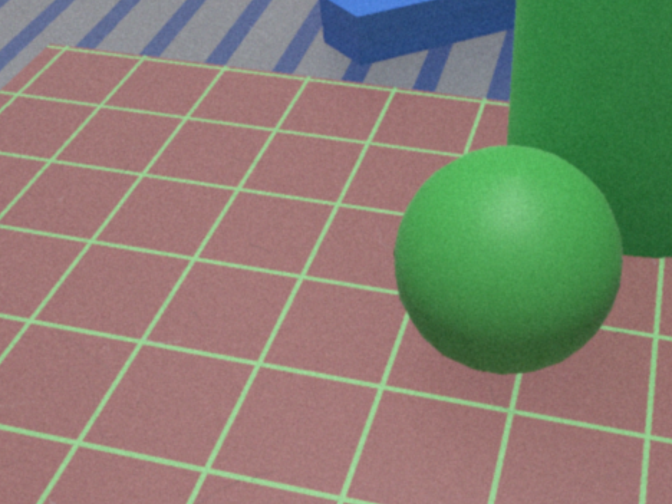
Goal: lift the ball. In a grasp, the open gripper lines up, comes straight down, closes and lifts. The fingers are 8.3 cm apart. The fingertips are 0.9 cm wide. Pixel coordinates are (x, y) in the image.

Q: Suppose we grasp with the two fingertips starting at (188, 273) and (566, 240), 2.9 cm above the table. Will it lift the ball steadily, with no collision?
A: No.
